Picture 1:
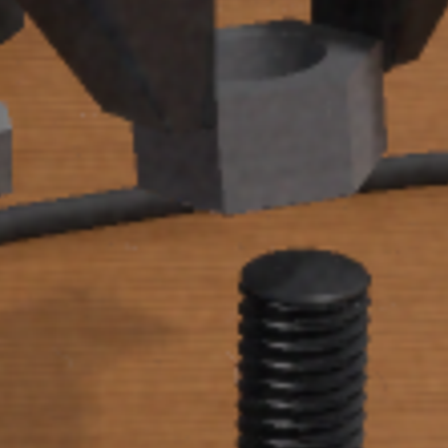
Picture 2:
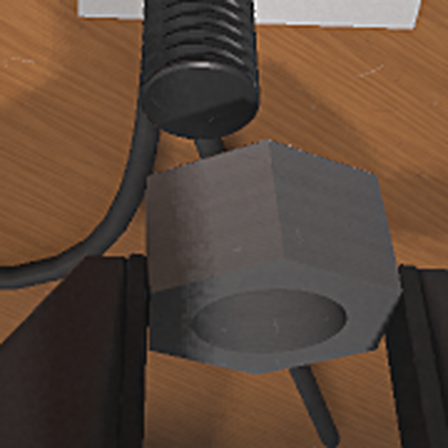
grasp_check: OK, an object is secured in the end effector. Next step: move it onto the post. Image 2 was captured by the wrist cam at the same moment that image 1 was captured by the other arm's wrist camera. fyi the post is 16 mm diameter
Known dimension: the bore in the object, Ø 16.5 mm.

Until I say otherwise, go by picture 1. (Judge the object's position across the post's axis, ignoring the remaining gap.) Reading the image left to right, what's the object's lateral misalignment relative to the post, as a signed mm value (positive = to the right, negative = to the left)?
-5.1 mm
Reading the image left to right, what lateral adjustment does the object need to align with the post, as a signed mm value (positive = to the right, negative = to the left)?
+5.1 mm
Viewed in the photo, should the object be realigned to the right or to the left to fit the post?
Right
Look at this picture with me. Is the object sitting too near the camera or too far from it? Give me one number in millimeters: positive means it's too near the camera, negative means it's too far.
+3.9 mm
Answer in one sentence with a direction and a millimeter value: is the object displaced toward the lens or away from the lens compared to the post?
It is displaced 3.9 mm toward the lens.
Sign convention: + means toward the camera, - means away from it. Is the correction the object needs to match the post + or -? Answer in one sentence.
The correction is -.
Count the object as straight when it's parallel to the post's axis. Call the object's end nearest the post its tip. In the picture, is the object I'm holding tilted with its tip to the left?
No
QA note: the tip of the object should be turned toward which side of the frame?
Left
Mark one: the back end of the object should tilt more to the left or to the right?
right
